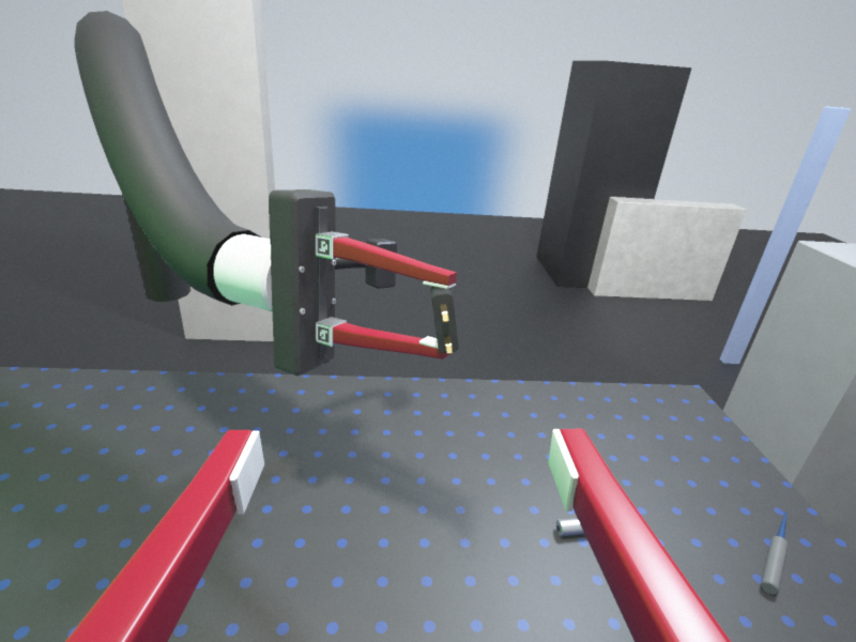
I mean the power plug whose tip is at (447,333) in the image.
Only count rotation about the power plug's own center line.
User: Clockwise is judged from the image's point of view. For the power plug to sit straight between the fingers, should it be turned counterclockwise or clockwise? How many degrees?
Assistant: Clockwise, 11°

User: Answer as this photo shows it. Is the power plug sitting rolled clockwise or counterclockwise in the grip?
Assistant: Counterclockwise
